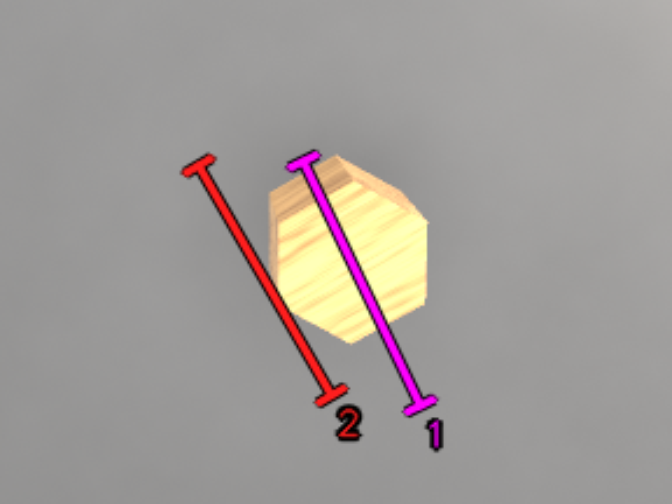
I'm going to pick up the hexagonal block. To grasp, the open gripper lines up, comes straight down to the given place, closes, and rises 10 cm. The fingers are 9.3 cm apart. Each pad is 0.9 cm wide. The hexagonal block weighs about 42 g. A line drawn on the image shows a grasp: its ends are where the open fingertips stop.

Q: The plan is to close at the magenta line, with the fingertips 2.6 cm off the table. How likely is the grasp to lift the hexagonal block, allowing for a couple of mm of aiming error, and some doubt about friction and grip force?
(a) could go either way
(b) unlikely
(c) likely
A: c
